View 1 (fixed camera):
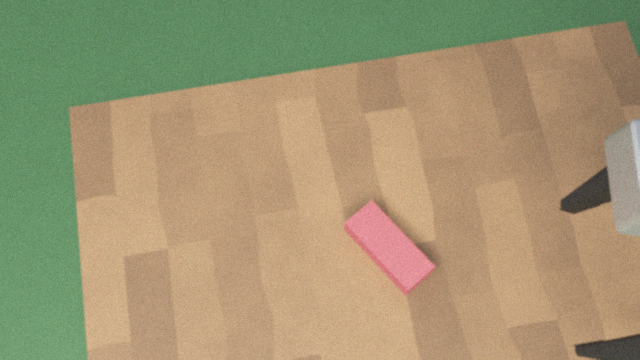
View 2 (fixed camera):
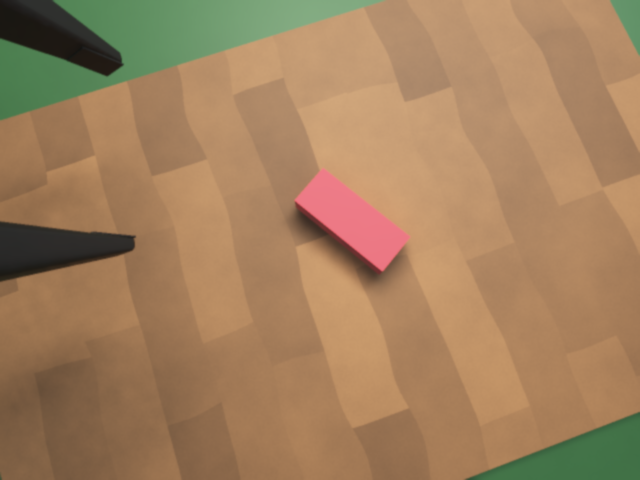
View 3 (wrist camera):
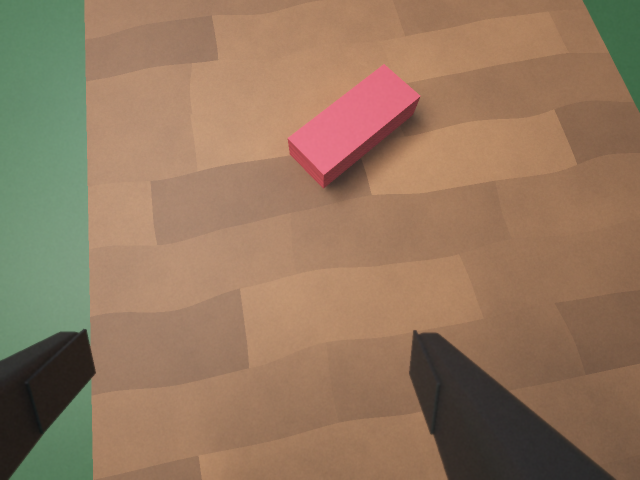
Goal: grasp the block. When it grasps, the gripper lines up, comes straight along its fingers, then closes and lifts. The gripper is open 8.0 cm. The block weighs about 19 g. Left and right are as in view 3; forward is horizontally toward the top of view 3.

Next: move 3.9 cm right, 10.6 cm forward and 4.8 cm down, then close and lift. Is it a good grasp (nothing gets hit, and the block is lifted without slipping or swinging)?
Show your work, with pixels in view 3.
Open fingertips: (278, 109) and (453, 110)
Their height above the table: 1.4 cm
Way in: clear.
The fingers overlap it by 0.5 cm from their tips.
They meet a corner or a slope.
That's too steep for friction to hold.
Answer: No.

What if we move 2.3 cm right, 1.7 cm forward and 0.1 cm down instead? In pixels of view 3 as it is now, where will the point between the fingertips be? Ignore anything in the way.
(341, 286)

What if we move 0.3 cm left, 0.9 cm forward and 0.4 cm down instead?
(245, 316)
